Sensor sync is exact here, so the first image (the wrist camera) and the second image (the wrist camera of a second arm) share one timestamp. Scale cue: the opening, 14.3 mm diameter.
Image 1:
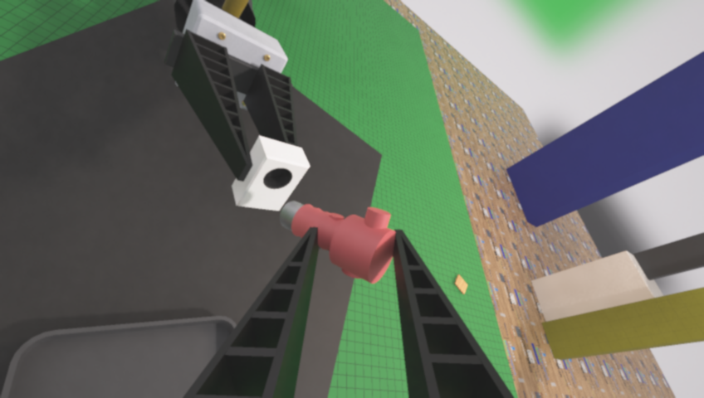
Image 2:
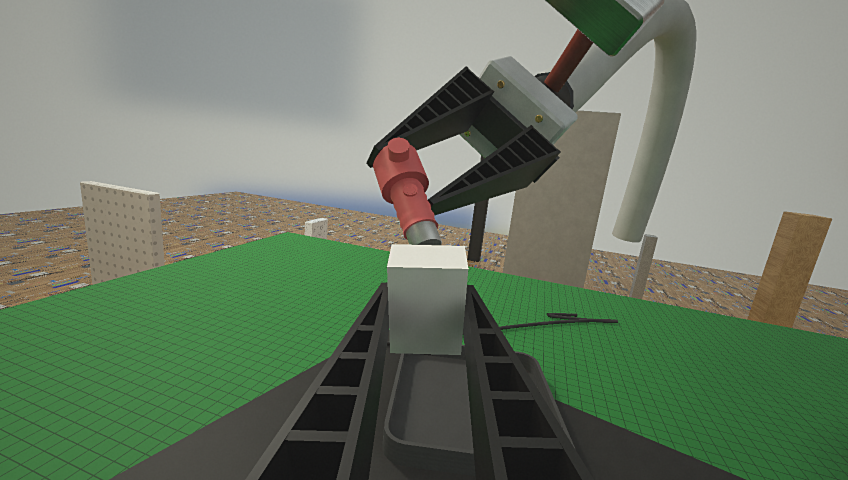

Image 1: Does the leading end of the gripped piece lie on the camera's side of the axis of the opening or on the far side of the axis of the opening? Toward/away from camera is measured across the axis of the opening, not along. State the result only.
far side

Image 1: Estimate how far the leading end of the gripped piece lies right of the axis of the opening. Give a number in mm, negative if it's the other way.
-0.6

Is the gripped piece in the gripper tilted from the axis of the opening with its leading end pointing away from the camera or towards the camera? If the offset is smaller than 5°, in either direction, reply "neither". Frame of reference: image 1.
away

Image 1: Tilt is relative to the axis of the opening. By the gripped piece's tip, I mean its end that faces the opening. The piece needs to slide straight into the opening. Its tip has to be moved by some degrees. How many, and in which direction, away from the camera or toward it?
11 degrees, toward the camera.

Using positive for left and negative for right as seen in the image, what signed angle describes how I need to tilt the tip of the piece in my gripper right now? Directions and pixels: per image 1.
-34°

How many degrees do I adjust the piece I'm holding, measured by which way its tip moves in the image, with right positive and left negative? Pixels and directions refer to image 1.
34°

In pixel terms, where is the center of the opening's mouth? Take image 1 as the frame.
(278, 178)

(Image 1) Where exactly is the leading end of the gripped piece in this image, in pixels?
(289, 213)

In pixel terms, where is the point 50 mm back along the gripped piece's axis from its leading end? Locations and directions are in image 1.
(377, 254)

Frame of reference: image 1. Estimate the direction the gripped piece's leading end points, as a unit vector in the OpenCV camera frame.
[-0.82, -0.31, 0.47]

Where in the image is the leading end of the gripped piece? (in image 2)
(427, 247)

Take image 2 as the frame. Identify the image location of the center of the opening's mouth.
(428, 273)

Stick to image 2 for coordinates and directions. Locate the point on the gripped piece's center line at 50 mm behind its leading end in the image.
(396, 164)

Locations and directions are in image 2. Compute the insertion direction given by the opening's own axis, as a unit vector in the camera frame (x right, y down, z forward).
[-0.02, 0.47, -0.88]

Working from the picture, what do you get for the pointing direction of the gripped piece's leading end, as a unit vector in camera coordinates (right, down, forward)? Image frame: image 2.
[0.30, 0.81, -0.50]

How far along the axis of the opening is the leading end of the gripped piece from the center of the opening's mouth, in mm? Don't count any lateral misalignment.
22.6 mm

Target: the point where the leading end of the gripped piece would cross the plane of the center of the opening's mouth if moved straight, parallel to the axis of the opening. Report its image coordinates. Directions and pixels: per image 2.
(426, 277)

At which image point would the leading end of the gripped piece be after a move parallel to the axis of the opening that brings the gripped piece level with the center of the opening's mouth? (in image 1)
(277, 181)

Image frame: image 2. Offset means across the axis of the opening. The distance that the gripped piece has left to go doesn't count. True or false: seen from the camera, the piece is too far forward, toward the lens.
False

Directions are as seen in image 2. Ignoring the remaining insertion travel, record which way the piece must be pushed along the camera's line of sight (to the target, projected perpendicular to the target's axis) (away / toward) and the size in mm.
Toward, 1.8 mm

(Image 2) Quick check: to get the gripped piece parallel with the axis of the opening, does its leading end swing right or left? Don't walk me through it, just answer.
left
